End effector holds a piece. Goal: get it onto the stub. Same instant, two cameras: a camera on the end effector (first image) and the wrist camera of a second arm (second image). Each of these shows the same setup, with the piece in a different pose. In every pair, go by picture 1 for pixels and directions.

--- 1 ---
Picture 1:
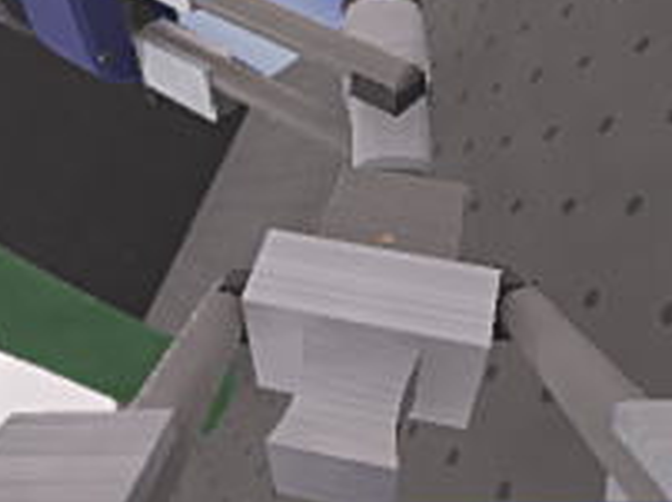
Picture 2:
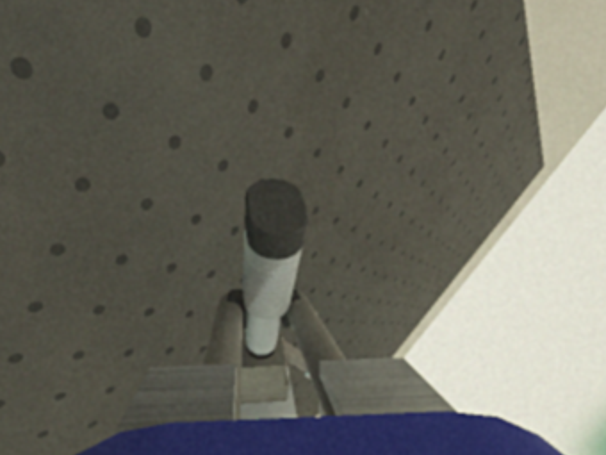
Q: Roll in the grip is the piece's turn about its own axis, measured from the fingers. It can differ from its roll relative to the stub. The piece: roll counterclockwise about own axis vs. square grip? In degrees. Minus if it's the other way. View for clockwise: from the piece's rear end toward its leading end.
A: 0
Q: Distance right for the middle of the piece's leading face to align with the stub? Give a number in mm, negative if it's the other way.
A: -1.8
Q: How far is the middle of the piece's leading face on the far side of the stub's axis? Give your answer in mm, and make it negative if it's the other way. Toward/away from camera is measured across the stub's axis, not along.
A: -0.3
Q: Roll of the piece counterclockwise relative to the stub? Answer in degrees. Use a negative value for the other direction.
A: 2
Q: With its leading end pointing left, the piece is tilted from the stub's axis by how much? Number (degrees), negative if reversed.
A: -14
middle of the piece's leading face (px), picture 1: [403, 207]
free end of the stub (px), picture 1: [394, 181]
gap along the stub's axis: 10.1 mm

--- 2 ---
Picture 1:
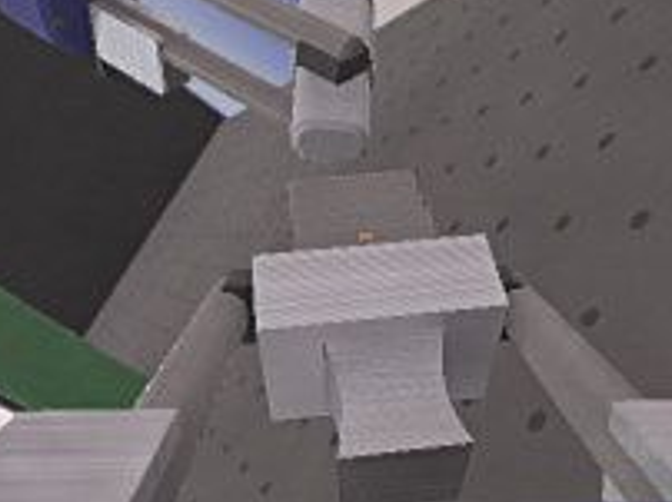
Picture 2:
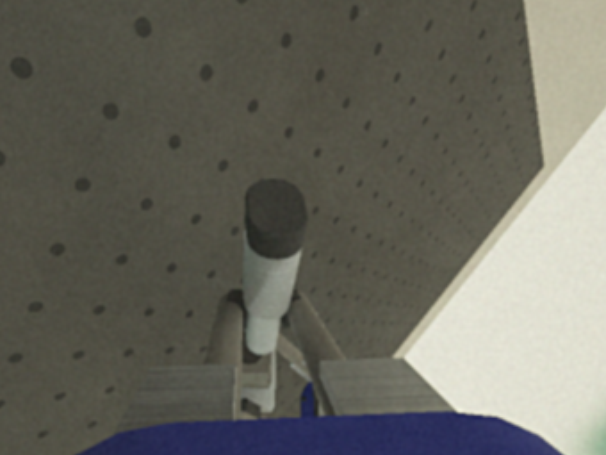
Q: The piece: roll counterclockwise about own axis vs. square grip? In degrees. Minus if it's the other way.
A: 0
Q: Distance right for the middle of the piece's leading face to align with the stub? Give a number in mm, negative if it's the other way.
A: -6.2
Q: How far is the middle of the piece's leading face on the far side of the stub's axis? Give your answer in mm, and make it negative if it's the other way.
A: 4.7
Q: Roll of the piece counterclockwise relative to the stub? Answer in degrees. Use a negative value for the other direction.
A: 8
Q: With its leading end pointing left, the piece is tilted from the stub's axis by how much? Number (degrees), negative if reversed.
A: 8
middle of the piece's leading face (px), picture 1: [352, 209]
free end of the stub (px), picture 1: [330, 145]
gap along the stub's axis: 21.0 mm

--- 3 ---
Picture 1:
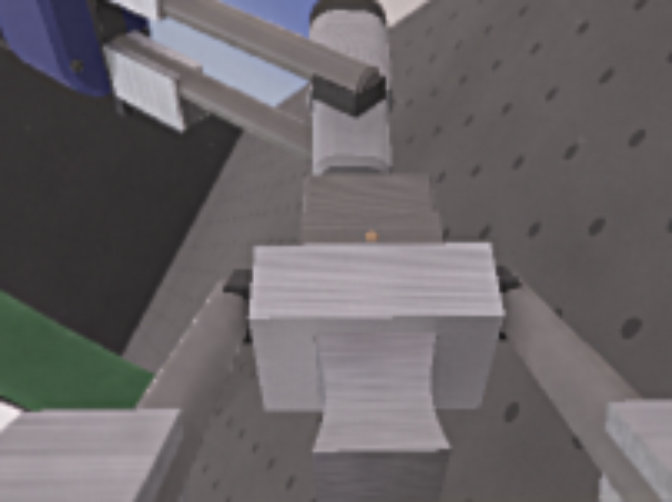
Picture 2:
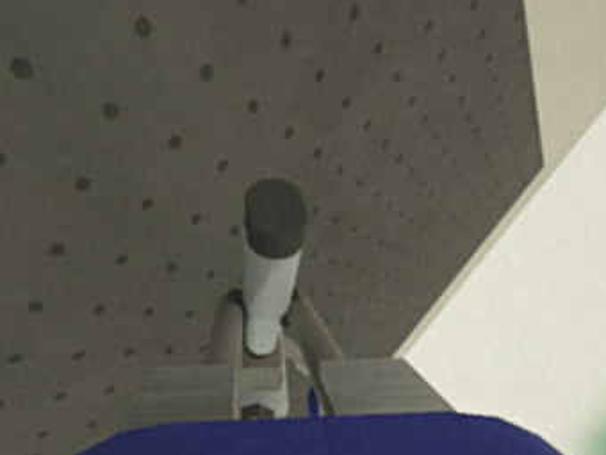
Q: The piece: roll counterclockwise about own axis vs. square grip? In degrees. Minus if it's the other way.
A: 0
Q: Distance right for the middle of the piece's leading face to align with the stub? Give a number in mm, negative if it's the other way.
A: -3.7
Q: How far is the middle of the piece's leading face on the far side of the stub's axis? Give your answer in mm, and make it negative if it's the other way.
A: 0.8
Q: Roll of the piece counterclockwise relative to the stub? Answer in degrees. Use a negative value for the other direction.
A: 3
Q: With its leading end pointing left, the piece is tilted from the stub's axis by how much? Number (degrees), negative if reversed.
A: 0
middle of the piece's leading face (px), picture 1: [367, 209]
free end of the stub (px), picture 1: [352, 180]
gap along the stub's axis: 10.7 mm

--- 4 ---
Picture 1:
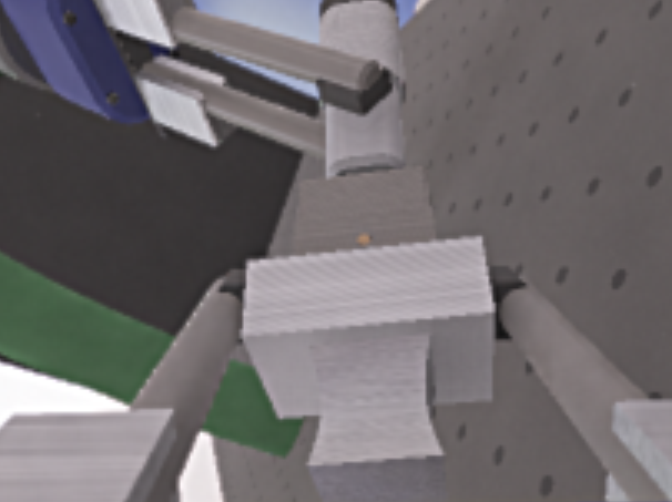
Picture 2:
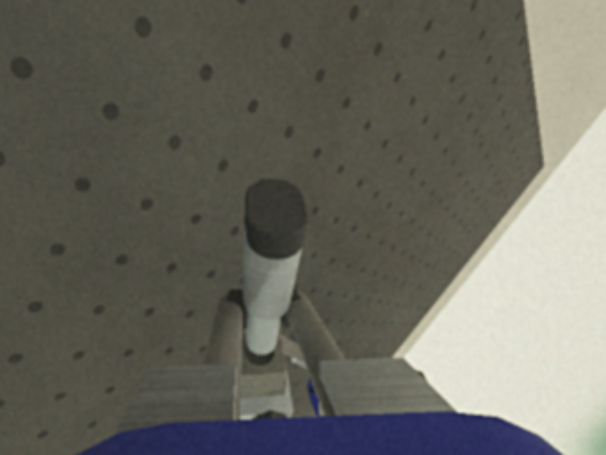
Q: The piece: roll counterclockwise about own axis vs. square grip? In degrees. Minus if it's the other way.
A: 8
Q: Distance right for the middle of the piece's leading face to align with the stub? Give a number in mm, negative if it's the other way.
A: 0.1
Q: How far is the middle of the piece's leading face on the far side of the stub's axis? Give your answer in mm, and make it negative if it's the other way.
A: 0.0
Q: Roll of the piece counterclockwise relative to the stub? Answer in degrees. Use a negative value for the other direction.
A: 0
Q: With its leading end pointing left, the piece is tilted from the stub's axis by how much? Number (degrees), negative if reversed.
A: 0
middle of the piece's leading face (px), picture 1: [367, 206]
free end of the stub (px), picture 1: [366, 180]
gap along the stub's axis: 10.1 mm
